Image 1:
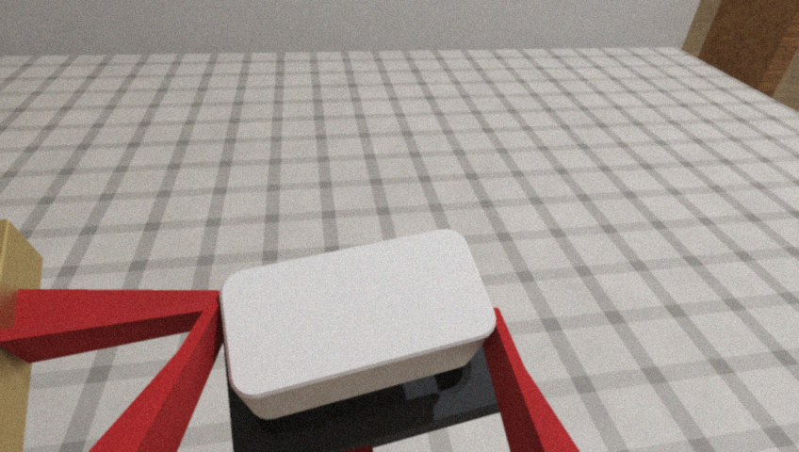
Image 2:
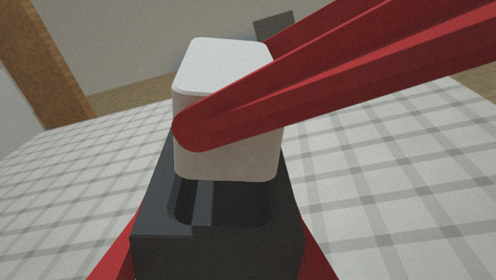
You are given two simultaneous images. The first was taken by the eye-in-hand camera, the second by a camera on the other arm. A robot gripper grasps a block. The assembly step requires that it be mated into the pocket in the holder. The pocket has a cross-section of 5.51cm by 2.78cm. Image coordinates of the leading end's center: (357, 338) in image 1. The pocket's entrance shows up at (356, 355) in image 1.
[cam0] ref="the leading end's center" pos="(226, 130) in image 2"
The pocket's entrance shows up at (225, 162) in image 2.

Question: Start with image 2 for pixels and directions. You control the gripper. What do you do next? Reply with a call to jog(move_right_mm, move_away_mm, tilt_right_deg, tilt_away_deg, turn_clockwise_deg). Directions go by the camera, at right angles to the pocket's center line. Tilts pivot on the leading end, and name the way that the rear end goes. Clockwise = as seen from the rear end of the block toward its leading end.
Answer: jog(0.5, 0.0, -1, 0, 1)
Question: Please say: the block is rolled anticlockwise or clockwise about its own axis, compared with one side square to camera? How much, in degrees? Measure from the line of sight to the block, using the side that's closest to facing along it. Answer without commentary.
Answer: Anticlockwise, 2 deg
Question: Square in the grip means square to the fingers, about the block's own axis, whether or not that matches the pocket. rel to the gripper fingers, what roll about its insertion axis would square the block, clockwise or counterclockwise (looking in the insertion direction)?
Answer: clockwise
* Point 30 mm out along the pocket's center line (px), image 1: (359, 314)
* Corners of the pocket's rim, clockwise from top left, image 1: (244, 329), (438, 287), (470, 382), (256, 438)
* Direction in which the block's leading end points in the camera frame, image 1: [-0.10, 0.51, 0.86]
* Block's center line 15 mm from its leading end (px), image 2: (228, 86)
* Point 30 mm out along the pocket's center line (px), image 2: (230, 78)
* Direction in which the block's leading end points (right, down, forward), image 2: [-0.09, 0.86, 0.50]
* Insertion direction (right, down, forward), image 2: [-0.08, 0.86, 0.50]
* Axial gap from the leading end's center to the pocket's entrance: 12.6 mm
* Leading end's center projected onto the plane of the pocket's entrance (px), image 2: (224, 162)
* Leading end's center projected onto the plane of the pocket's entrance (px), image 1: (356, 353)
